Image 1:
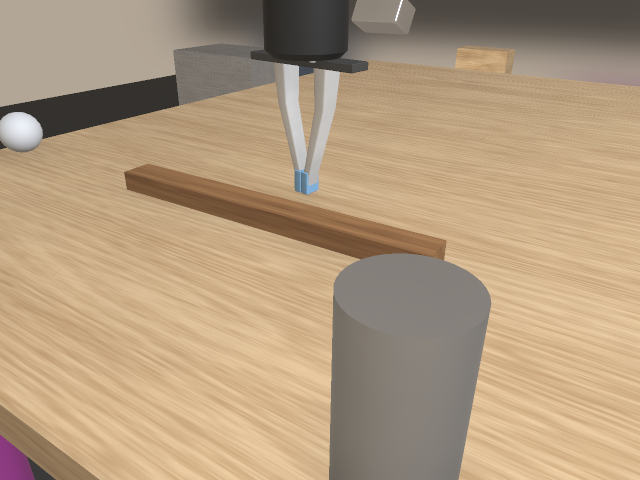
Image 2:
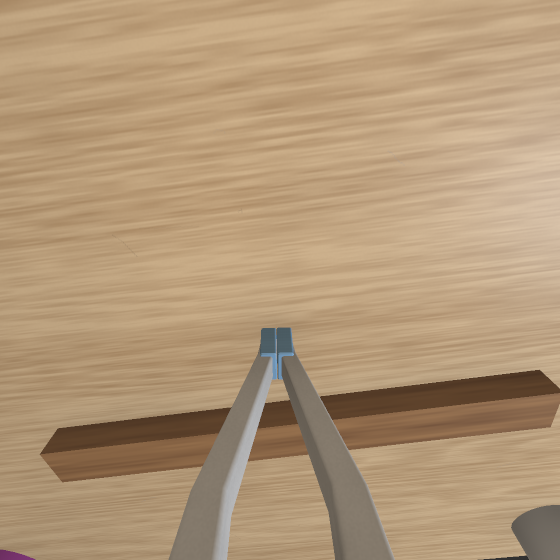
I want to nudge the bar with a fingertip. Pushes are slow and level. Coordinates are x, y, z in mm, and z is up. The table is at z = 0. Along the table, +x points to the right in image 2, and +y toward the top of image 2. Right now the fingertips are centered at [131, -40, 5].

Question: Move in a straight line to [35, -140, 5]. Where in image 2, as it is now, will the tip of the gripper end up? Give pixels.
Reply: [124, 469]

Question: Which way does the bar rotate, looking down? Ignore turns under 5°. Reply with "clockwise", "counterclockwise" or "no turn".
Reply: counterclockwise
